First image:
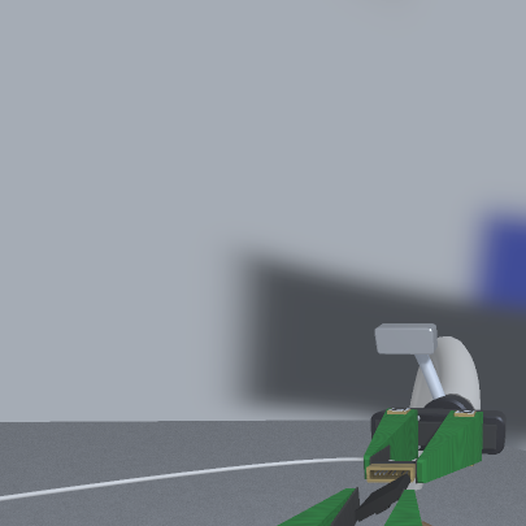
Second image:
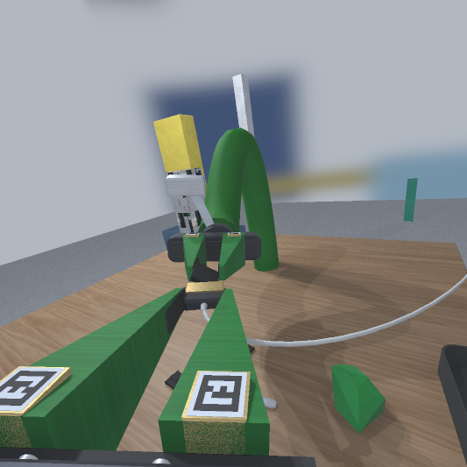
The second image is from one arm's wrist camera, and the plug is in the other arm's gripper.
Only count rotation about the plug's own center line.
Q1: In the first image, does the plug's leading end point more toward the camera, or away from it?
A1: away
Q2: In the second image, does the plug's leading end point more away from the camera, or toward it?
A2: toward
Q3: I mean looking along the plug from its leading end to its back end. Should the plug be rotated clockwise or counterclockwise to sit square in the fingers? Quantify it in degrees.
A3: 31 degrees counterclockwise
